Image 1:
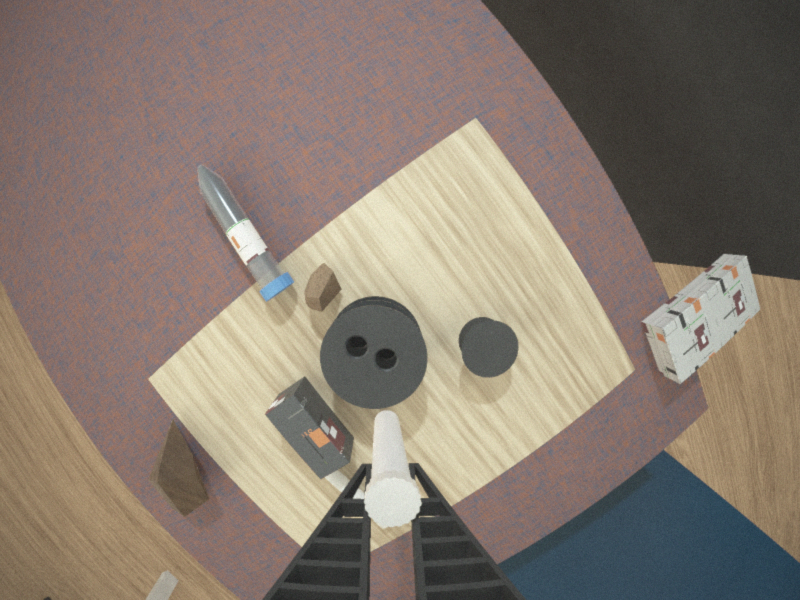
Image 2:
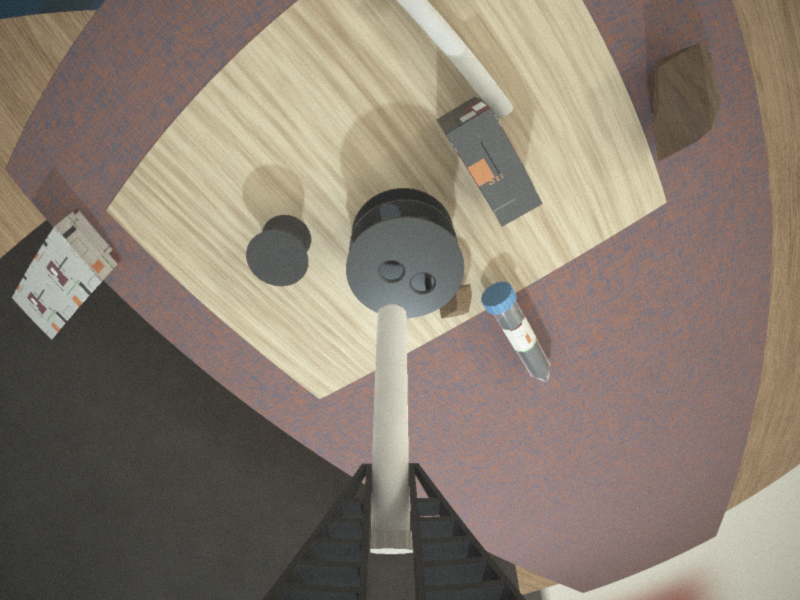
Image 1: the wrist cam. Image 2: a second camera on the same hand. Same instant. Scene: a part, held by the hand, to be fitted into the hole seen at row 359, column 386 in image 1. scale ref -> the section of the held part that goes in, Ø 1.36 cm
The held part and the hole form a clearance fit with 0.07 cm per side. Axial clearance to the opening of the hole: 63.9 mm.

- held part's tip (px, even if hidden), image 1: (386, 421)
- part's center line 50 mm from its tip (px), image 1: (388, 448)
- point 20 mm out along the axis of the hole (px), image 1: (385, 368)
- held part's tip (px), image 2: (391, 312)
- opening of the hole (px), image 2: (391, 271)
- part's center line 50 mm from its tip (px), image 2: (390, 407)
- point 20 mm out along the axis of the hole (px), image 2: (391, 289)
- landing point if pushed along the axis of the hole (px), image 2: (390, 247)
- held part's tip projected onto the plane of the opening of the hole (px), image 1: (386, 383)
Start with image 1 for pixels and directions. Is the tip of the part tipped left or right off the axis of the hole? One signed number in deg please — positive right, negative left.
-1
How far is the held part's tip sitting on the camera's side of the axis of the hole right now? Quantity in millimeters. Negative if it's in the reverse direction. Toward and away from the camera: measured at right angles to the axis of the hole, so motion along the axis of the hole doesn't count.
-17.2
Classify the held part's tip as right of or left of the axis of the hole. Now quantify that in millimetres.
right, 0.8 mm
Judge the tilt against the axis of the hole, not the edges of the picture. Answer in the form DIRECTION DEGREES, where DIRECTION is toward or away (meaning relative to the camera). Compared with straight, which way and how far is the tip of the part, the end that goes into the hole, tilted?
away 12
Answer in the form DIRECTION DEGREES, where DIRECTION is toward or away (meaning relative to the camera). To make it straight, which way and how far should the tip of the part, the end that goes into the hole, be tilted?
toward 12
